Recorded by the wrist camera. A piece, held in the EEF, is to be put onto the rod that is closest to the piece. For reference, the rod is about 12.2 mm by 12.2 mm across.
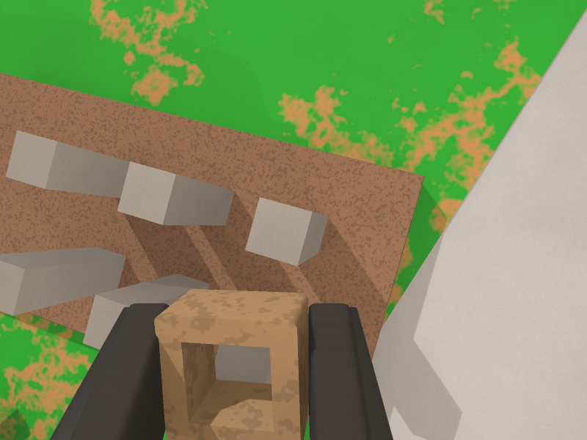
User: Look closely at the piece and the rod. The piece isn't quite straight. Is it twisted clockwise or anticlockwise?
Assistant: anticlockwise

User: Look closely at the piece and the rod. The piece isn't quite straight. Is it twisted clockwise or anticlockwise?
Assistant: anticlockwise

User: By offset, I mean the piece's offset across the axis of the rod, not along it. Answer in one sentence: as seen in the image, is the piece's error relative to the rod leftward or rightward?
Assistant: Its error is rightward.

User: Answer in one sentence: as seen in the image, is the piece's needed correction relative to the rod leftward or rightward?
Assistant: Its needed correction is leftward.

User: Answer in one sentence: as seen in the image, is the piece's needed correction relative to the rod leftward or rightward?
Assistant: Its needed correction is leftward.

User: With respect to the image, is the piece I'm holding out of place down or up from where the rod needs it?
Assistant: up

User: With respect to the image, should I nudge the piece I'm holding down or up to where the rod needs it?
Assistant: down

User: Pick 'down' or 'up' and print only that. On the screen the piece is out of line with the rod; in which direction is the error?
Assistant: up

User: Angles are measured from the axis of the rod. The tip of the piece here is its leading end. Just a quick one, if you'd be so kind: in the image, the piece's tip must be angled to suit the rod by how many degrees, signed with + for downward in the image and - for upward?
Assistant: +11°

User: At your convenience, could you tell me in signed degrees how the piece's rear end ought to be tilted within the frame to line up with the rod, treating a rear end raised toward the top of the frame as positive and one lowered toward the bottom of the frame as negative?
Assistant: +11°

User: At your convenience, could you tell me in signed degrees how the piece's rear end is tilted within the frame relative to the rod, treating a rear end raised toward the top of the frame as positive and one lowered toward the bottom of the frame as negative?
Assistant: -11°
